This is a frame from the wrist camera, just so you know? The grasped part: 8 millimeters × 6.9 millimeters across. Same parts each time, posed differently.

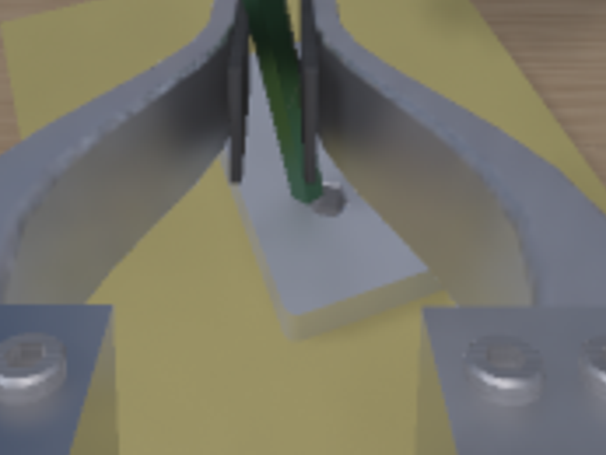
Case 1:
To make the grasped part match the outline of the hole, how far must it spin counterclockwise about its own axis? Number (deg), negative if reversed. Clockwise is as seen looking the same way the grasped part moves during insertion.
20.0
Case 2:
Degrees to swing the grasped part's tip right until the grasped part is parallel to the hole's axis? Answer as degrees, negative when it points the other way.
-7.9
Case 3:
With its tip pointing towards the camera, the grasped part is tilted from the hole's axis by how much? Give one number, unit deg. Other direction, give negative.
-3.5
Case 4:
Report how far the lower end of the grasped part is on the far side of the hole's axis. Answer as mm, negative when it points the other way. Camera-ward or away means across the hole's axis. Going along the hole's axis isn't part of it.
0.6
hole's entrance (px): [327, 199]
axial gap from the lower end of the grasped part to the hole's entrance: 2.3 mm

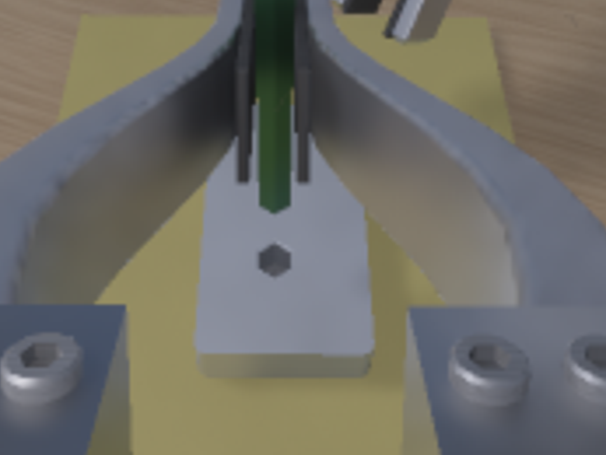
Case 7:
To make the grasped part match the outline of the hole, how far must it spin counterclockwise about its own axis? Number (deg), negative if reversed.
0.0
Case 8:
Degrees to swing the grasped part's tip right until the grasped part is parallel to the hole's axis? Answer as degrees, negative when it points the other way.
0.0
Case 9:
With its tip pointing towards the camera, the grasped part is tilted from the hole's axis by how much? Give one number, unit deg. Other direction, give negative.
0.0
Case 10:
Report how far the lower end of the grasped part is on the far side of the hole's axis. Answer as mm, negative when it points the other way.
0.0
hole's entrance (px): [274, 258]
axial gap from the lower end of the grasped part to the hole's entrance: 25.0 mm

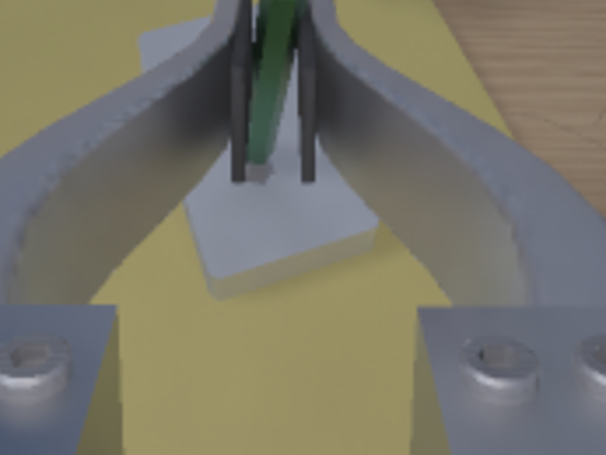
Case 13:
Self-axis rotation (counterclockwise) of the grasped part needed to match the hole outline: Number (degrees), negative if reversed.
-4.2
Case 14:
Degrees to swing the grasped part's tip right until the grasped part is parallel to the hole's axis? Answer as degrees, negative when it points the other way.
3.1
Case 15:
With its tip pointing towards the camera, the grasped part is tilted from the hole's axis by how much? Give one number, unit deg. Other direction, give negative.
-9.9
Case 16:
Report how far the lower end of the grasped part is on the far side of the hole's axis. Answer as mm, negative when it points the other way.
1.6
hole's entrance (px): [256, 166]
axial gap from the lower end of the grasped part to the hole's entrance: 4.9 mm
